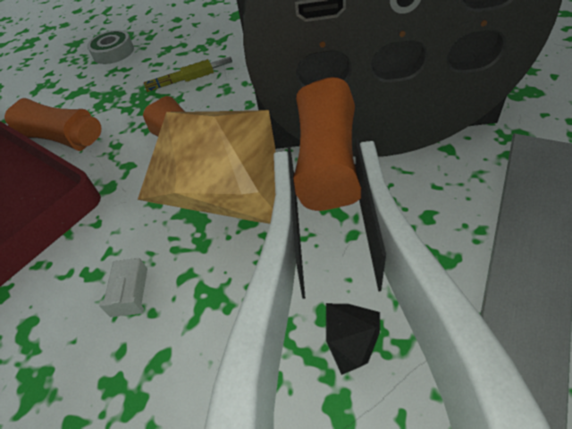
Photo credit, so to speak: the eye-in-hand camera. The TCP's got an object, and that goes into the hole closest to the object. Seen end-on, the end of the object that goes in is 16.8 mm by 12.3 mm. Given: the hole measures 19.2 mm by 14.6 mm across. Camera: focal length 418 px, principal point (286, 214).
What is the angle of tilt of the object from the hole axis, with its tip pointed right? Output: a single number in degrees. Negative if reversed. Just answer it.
6

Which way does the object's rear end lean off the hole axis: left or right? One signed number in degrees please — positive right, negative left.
-6
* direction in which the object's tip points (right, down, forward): [0.05, -0.78, 0.62]

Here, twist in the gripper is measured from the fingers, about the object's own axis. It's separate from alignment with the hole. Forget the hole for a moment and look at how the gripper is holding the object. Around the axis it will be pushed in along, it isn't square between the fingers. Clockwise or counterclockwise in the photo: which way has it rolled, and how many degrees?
counterclockwise, 15 degrees

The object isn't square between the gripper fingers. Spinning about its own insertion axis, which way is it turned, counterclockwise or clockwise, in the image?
counterclockwise

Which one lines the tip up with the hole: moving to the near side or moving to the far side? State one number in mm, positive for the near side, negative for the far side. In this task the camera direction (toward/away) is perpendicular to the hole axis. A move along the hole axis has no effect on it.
3.6

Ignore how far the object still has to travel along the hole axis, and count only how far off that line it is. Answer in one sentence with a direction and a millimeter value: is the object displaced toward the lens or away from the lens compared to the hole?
It is displaced 3.6 mm away from the lens.
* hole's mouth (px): (323, 71)

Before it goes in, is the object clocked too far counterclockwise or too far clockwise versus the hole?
counterclockwise

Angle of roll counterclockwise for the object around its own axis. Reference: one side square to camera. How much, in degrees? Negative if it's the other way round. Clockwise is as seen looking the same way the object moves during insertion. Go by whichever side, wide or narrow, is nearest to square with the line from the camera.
17
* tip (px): (325, 93)
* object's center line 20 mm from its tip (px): (326, 129)
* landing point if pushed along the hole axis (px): (323, 80)
